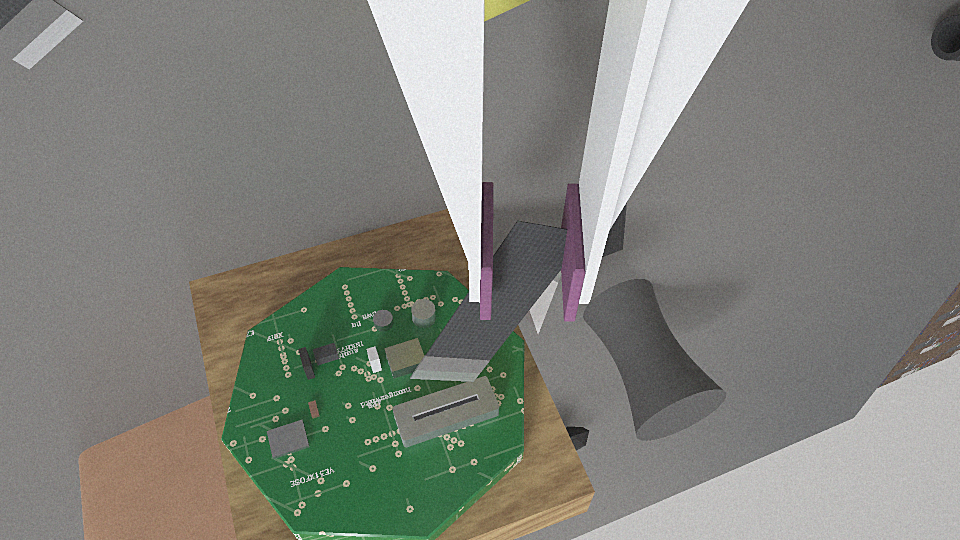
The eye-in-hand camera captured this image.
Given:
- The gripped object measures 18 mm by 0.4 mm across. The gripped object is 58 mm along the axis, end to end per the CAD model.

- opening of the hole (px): [445, 407]
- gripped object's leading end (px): [442, 379]
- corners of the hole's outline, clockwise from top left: [413, 416], [476, 395], [478, 398], [414, 420]
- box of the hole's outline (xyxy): [413, 395, 478, 420]
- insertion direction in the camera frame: [-0.01, 0.57, 0.82]
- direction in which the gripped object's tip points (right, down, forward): [-0.43, 0.64, 0.64]
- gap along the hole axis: 21.5 mm
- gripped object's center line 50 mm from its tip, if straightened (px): [433, 268]
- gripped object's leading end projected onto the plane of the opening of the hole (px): [445, 413]
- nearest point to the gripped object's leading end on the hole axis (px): [443, 372]

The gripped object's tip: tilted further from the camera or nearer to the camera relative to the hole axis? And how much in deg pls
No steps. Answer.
nearer, 8°

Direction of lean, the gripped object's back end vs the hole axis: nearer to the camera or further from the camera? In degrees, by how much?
further, 8°

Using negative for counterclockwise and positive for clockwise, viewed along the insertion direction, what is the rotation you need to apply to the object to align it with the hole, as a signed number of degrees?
-8°

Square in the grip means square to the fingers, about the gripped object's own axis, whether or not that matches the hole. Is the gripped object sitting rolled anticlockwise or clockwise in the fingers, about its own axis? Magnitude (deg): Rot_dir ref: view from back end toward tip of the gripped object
anticlockwise, 16°

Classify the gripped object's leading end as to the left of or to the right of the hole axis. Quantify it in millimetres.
left, 0.4 mm

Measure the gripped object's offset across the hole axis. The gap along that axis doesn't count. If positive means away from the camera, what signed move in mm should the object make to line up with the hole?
+1.9 mm
